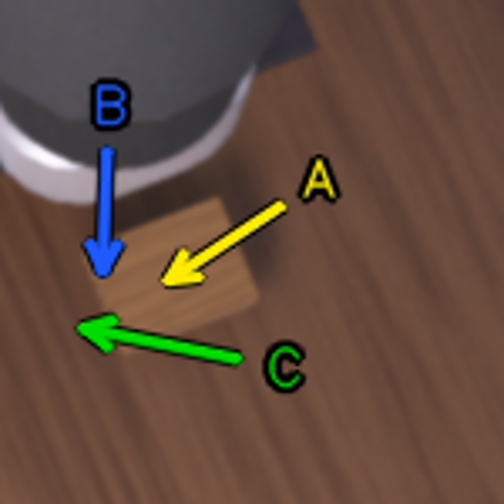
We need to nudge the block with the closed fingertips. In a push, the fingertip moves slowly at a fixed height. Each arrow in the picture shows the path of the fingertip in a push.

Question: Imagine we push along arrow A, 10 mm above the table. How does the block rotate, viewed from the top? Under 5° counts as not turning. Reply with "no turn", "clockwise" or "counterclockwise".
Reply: no turn
